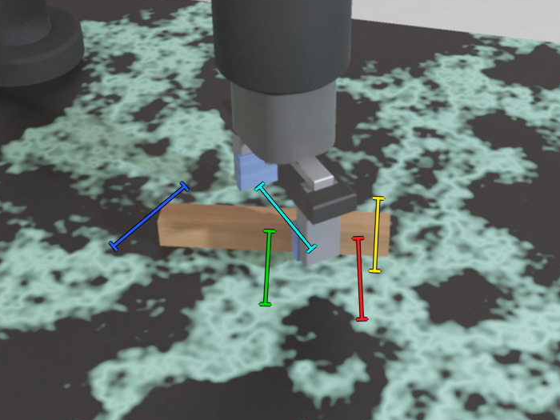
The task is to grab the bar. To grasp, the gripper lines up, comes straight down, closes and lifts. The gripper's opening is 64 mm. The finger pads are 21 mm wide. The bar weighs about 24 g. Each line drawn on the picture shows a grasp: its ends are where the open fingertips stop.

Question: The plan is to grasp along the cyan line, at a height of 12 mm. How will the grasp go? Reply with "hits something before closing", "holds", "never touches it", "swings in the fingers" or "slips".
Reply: holds
